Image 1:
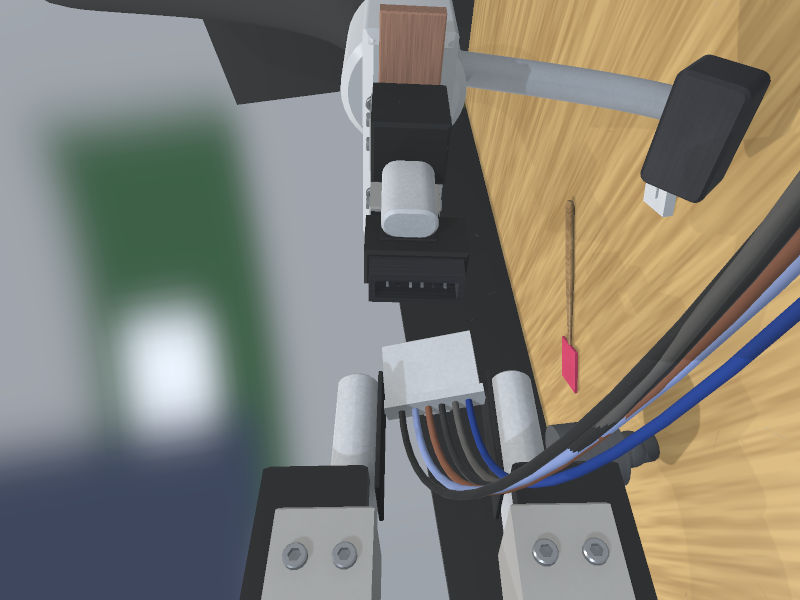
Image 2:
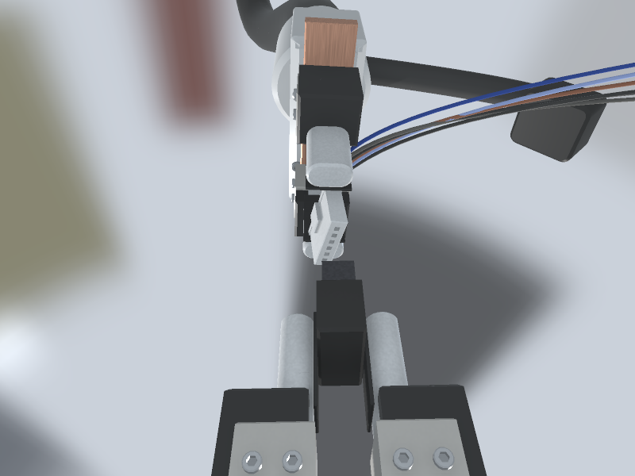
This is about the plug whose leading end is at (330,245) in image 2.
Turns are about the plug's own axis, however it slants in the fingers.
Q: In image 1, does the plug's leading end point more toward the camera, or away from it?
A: Away
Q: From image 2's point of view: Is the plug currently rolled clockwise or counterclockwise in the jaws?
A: Clockwise
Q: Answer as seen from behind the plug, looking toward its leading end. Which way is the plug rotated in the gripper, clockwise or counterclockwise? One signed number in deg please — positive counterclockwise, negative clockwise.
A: 11
